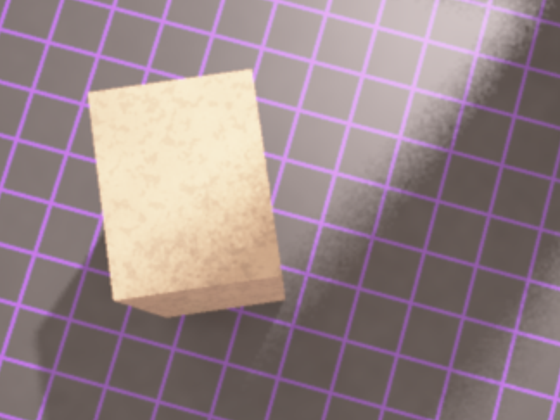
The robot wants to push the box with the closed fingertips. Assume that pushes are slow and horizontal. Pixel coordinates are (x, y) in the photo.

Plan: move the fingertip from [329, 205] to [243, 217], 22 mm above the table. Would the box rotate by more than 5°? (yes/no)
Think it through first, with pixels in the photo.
In the photo, it goes mostly left.
The center of mass is at [202, 212]. Projected to the push's height, it's at [208, 222].
The push's line passes through the center of mass.
Pushing left, through the center of mass, slides it with almost no turn.
Answer: no
